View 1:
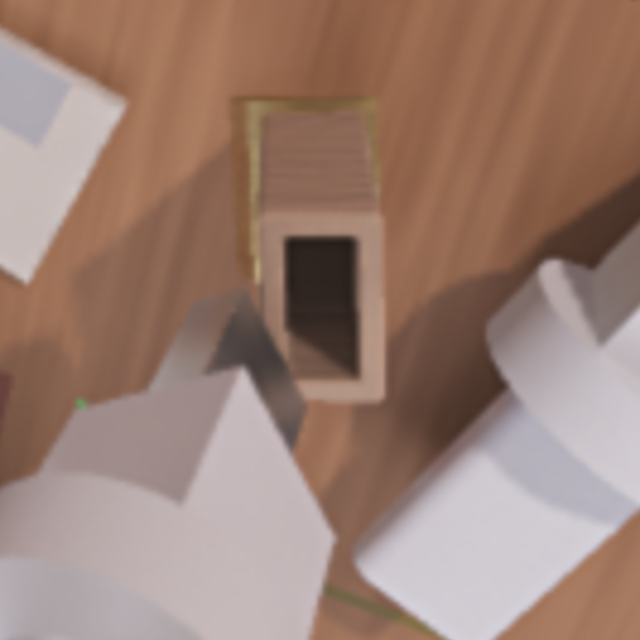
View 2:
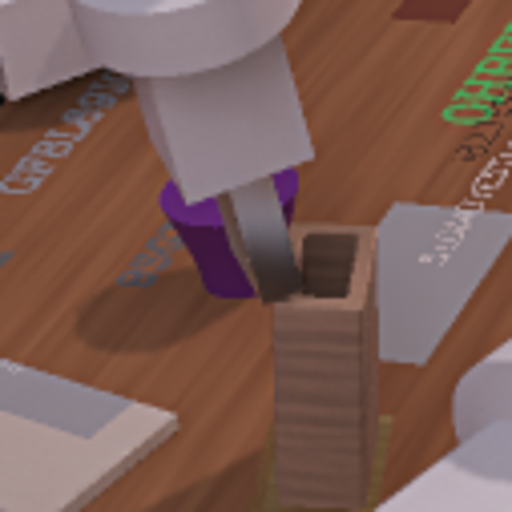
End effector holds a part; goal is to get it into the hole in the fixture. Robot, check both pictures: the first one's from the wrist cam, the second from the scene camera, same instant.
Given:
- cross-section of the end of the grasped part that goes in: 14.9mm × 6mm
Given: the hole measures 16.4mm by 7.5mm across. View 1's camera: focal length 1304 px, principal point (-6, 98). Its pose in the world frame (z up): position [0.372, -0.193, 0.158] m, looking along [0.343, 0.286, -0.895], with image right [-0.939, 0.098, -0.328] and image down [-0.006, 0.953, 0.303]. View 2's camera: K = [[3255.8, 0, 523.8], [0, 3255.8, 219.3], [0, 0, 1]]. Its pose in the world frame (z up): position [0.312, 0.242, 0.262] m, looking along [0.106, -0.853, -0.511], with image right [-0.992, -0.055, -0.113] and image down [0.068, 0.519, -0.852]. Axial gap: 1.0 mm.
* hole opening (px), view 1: (321, 311)
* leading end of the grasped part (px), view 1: (252, 352)
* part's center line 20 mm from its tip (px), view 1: (202, 469)
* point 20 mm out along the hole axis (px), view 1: (328, 413)
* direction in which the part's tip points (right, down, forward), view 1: [0.39, -0.37, 0.84]
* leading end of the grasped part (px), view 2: (268, 271)
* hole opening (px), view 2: (325, 263)
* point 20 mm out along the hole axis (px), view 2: (322, 135)
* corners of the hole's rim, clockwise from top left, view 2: (304, 230), (358, 233), (346, 297), (290, 295)
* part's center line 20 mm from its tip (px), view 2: (232, 150)
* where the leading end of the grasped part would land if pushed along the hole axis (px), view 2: (268, 278)
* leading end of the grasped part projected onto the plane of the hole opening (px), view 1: (252, 347)
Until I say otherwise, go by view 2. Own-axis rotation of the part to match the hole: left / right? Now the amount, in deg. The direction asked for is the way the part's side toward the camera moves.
24° left
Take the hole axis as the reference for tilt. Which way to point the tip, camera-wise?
Toward the camera.
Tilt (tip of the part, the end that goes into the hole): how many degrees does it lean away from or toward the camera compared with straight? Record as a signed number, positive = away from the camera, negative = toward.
3°
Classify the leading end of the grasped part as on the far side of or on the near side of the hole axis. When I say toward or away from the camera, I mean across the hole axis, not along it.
near side
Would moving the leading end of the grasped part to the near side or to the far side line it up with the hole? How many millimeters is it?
3.3 mm to the far side
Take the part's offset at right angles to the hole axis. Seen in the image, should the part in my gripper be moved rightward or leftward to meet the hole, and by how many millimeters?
Rightward, 7.7 mm
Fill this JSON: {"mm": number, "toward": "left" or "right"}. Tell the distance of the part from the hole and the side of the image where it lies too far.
{"mm": 7.7, "toward": "left"}
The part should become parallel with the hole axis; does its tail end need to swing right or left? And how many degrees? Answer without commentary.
12° right
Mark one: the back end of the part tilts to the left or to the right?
left
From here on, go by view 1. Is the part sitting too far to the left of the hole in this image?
Yes
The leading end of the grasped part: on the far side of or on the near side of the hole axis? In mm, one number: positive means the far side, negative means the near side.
+4.5
